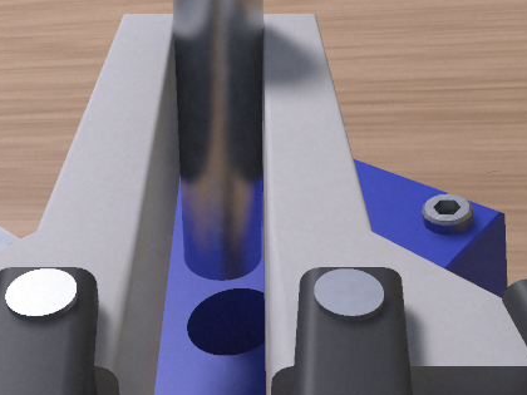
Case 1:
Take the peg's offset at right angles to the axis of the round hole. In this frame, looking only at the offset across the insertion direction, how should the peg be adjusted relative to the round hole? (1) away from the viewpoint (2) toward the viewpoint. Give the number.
2
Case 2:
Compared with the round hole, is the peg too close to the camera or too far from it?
Too far
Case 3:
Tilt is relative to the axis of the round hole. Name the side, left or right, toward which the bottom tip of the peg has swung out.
left
